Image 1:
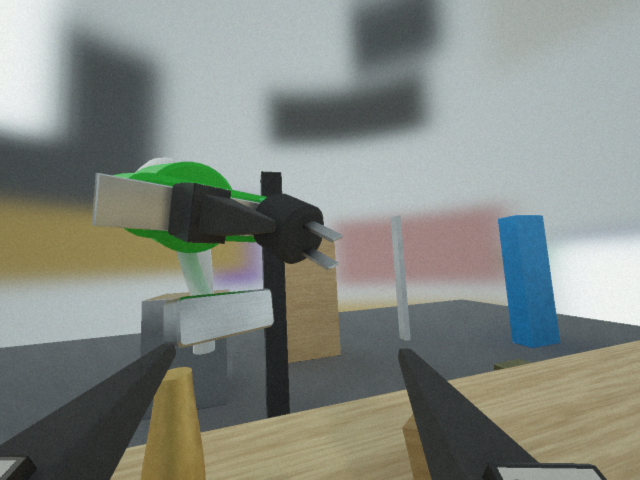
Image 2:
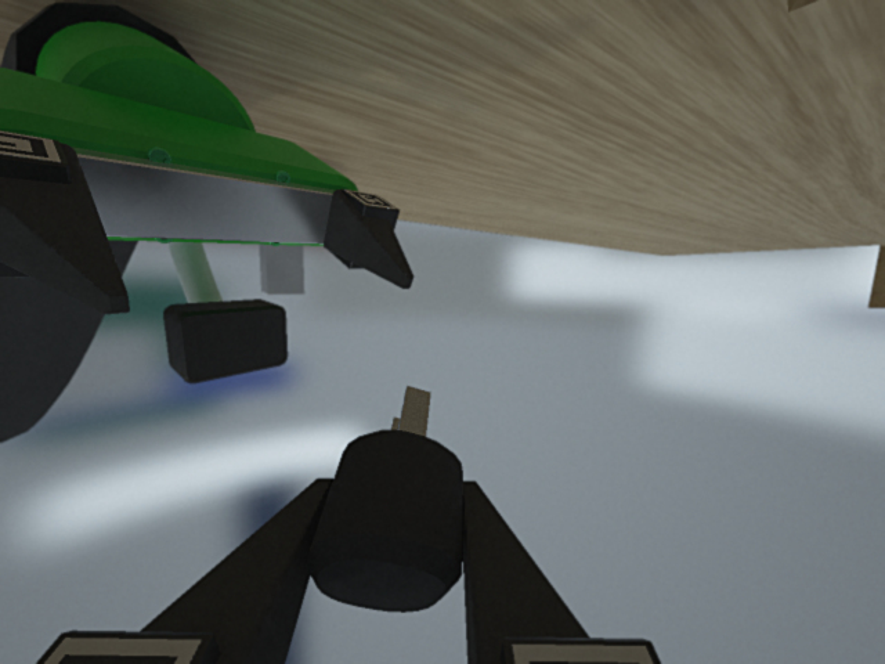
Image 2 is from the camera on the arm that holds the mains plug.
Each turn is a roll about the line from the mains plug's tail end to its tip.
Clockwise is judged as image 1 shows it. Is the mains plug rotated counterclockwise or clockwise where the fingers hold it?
Counterclockwise
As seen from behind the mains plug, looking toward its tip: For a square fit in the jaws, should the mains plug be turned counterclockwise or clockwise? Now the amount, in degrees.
Counterclockwise, 19 degrees
